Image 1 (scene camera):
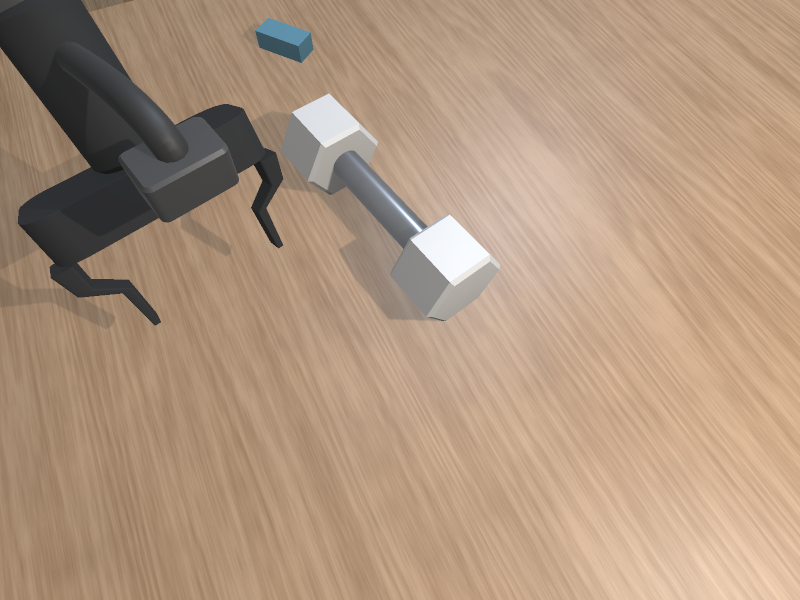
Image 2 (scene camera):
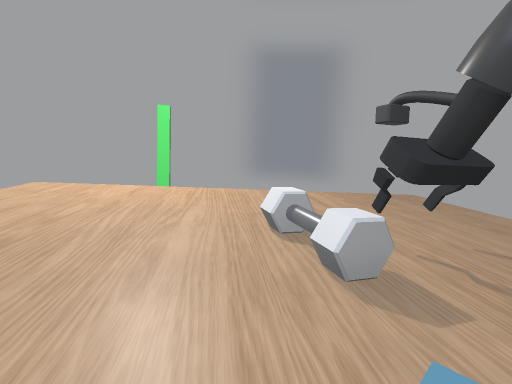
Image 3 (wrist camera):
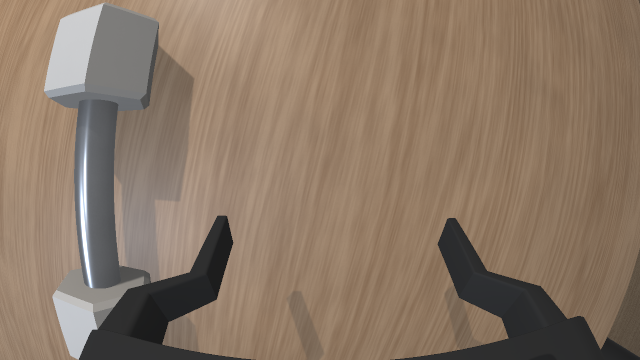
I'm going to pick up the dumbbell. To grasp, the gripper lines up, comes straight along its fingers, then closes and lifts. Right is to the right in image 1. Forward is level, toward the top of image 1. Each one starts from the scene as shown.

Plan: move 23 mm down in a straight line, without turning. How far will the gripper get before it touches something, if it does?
All the way

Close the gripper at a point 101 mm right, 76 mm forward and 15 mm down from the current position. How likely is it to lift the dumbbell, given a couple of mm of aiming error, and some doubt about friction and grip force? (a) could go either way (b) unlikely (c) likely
a

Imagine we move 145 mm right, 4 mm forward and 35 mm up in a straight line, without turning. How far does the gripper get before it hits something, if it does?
All the way
